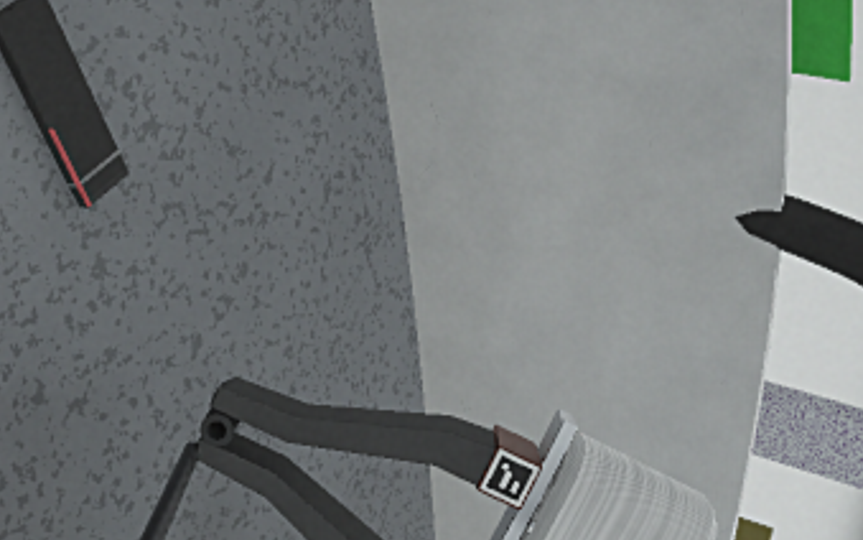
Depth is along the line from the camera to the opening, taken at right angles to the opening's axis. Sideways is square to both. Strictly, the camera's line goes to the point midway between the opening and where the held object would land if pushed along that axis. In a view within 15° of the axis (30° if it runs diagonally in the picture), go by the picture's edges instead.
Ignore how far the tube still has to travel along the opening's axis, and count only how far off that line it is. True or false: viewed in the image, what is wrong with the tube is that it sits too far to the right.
False

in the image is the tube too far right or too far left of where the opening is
too far left

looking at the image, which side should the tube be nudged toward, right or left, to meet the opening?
right

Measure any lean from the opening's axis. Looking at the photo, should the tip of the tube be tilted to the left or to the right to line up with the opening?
To the right.

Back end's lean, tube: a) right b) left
a
